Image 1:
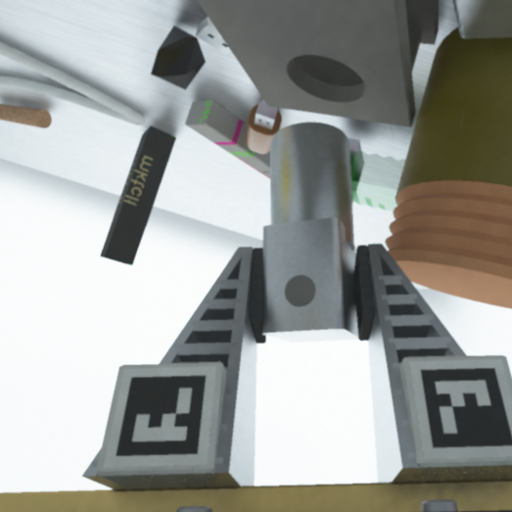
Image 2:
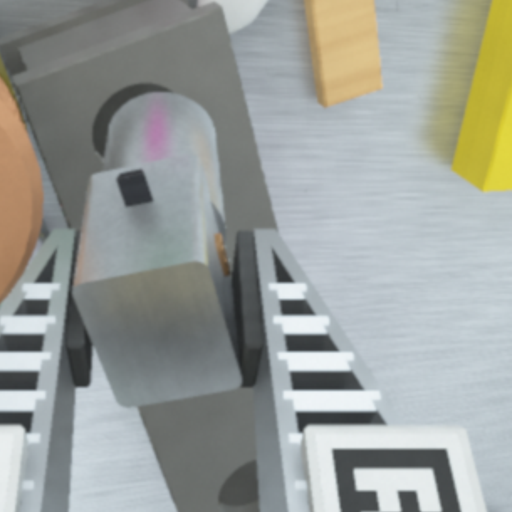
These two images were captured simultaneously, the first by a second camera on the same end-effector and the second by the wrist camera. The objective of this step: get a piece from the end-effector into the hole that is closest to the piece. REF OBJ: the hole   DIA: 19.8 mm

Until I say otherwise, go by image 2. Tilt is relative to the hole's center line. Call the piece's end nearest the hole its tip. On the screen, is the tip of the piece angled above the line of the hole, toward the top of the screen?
Yes
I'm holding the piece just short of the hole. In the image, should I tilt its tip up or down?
Down
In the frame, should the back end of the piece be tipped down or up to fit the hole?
up
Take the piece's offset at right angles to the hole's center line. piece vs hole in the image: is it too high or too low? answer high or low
high
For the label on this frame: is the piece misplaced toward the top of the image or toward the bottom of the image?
Top
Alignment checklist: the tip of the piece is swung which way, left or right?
right
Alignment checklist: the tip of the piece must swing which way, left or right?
left
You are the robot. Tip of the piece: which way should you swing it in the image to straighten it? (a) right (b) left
b
